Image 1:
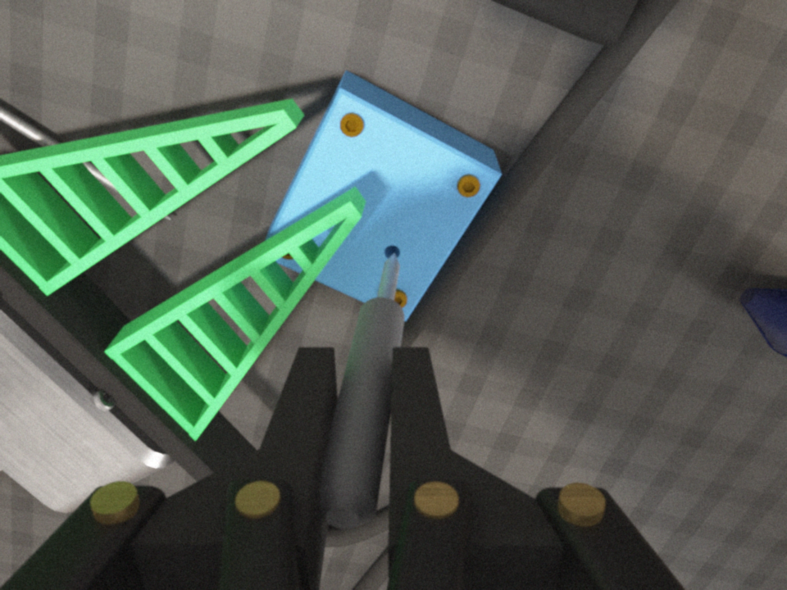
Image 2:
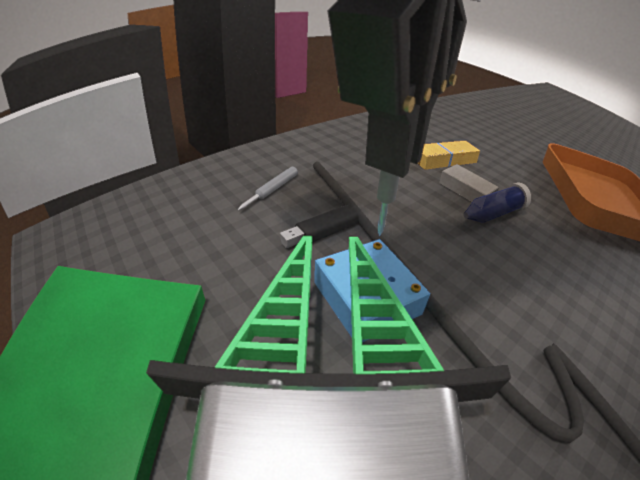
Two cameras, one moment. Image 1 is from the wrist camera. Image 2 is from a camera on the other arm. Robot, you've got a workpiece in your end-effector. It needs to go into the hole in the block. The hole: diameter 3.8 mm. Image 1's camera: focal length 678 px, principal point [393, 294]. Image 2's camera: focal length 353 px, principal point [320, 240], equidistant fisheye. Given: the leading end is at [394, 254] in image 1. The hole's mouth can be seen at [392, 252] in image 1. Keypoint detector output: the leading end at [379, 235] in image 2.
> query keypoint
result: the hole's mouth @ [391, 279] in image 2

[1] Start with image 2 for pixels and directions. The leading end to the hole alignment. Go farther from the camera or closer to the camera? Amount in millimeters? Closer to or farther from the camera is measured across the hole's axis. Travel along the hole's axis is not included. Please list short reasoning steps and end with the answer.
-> Image 2: leading end at [379, 235], hole at [391, 279]
Image 1: leading end at [394, 254], hole at [392, 252]
Let g be the gap along the axis, d the offset away from image 2's camera, and s the offset to the right in image 2
s ≈ -10.2 mm
In image 2 it looks 18.2 mm out along the axis: 0.71 g + 0.71 d + 0.03 s = 18.2
In image 1 it looks 0.4 mm across the axis (right is positive): 0.94 d + 0.34 s = 0.4
Solving: g = 21.9 mm, d = 4.1 mm
So: Closer, 4.1 mm

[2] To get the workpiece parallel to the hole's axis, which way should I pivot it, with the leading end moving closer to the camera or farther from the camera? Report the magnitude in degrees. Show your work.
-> If it were straight, the workpiece would be seen about 52° from end-on
It's seen about 47° from end-on
Its back end leans 52 - 47 = 5° closer to the camera, so its leading end points farther from the camera
So: Closer, 5°
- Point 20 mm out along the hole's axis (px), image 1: [390, 295]
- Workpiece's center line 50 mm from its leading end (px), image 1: [360, 426]
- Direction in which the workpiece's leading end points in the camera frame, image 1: [0.10, -0.53, 0.84]
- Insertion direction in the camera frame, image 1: [0.01, -0.51, 0.86]
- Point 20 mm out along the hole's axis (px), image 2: [399, 249]
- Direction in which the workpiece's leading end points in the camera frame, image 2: [-0.01, 0.71, 0.71]
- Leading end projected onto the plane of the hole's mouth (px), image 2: [373, 269]
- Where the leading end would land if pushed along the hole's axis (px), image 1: [395, 210]
